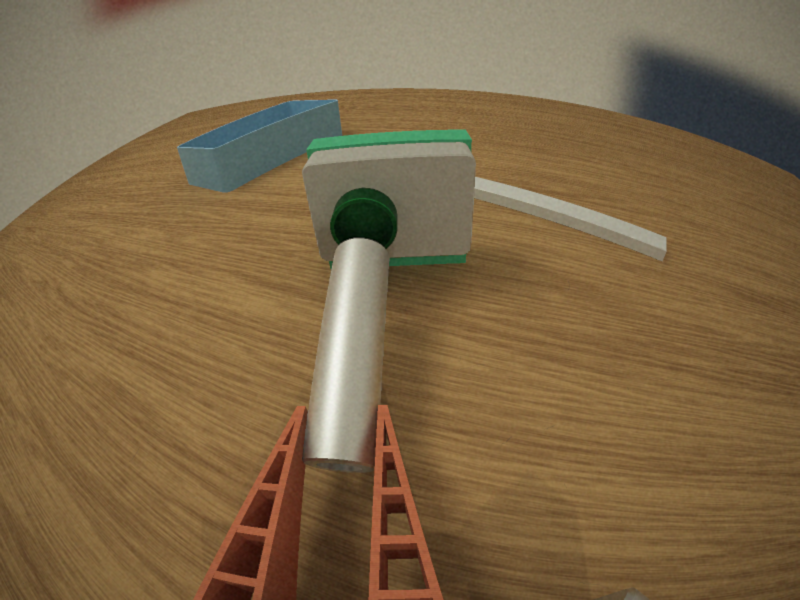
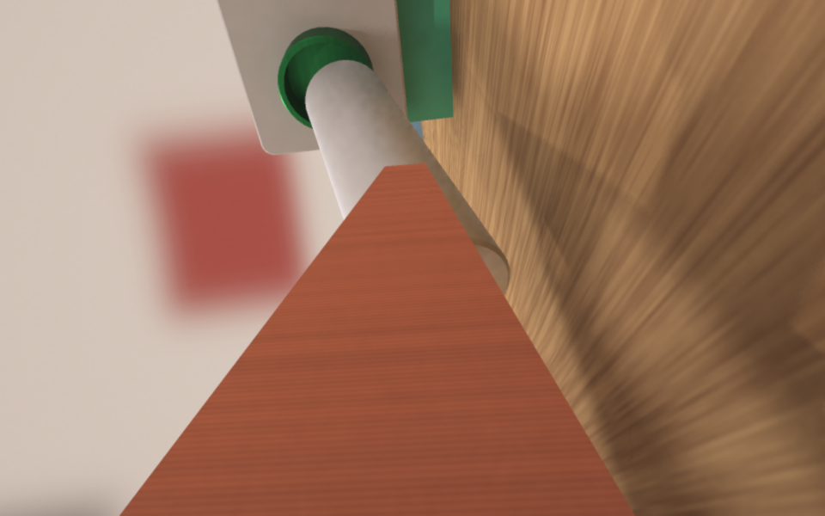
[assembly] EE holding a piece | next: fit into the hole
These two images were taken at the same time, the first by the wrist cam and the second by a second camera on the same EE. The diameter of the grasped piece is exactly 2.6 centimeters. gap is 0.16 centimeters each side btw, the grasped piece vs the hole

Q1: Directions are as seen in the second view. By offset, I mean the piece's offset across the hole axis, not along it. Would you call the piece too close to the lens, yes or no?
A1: Yes
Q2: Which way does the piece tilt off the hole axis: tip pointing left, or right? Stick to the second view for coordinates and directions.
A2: left
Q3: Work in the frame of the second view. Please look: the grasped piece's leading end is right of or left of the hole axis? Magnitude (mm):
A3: right, 6.9 mm
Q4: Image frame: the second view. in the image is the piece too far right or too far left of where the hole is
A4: too far right
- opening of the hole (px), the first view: (363, 228)
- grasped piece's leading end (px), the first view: (361, 257)
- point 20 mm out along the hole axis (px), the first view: (359, 251)
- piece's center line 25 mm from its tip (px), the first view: (356, 301)
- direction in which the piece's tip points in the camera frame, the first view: [0.03, -0.82, 0.58]
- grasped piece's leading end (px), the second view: (345, 101)
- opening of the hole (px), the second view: (326, 87)
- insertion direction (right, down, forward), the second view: [-0.08, -0.62, 0.78]
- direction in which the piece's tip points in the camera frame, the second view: [-0.29, -0.62, 0.73]
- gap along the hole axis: 14.8 mm
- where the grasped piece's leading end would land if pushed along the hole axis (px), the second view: (347, 85)
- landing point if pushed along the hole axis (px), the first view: (364, 240)
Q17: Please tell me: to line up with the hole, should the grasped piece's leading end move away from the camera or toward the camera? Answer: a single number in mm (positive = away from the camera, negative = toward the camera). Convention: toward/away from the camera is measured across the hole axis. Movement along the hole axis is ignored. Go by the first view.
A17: -7.0
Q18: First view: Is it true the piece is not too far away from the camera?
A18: No
